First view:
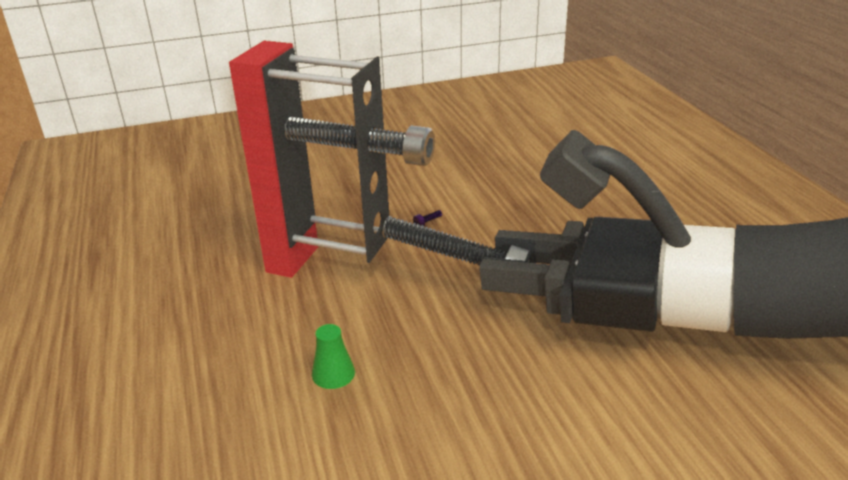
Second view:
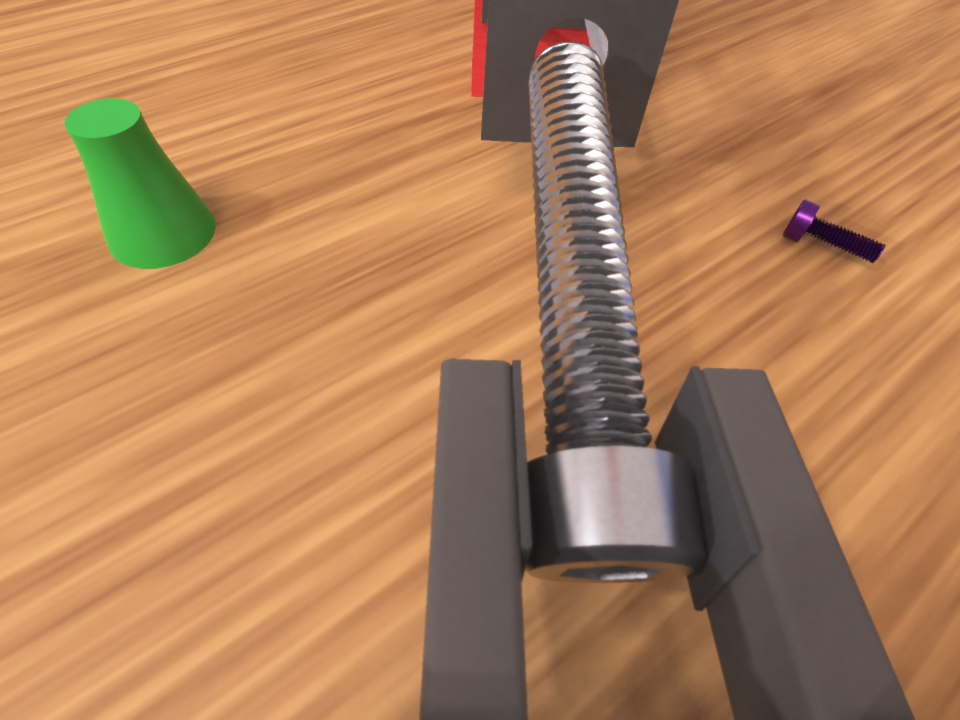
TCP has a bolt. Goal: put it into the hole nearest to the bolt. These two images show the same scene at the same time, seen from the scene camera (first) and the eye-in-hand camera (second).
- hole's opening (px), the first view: (378, 223)
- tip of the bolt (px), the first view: (386, 226)
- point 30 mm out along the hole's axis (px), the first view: (418, 230)
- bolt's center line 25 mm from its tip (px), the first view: (419, 236)
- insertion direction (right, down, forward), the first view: [-0.94, -0.17, 0.31]
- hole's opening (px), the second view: (571, 57)
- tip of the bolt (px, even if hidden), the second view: (565, 73)
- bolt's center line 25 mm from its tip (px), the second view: (572, 158)
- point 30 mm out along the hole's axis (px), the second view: (585, 137)
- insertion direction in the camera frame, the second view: [0.00, -0.81, 0.58]
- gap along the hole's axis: 6.9 mm
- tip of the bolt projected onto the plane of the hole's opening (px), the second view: (562, 57)
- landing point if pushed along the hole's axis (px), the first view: (377, 224)

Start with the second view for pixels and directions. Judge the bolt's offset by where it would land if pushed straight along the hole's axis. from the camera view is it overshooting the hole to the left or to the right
to the left

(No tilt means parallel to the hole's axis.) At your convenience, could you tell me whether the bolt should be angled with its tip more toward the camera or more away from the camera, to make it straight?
Away

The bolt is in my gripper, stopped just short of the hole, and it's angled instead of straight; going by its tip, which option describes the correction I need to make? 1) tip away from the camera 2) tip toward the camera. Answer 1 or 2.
1

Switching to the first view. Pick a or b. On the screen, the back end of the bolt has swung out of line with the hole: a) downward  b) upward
a

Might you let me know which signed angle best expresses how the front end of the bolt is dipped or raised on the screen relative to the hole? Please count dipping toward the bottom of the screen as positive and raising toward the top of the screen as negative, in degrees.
-7°
